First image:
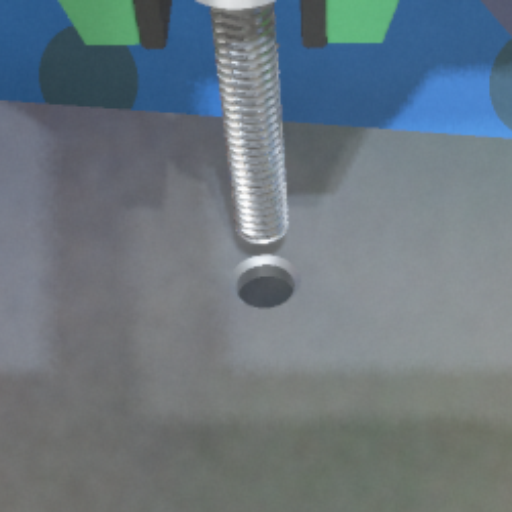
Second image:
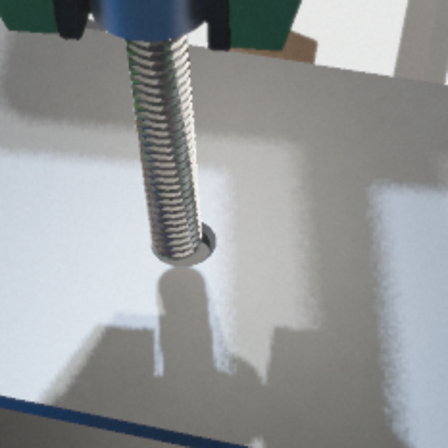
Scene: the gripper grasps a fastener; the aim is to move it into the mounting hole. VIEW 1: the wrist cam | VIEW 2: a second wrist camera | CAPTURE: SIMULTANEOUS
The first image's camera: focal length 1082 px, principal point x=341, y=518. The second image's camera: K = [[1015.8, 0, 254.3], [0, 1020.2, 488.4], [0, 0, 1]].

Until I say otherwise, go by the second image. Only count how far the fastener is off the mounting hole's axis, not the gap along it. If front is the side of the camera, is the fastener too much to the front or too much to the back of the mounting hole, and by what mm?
Too much to the front, 3.5 mm.
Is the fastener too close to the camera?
Yes.
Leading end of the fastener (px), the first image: x=262, y=226
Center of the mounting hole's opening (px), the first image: x=264, y=281
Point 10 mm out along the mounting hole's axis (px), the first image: x=257, y=200
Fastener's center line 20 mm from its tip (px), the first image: x=244, y=32
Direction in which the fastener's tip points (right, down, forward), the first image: [0.01, 0.51, 0.86]
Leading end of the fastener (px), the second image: x=176, y=242
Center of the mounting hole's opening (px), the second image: x=183, y=242
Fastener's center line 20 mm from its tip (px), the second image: x=158, y=62
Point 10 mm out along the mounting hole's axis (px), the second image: x=176, y=164
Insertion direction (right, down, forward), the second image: [0.01, 0.51, 0.86]
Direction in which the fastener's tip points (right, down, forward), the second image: [0.01, 0.51, 0.86]
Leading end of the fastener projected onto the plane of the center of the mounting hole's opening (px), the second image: x=179, y=268
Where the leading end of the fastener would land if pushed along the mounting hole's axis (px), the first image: x=264, y=253
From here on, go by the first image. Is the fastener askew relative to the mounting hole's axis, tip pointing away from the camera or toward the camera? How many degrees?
0°
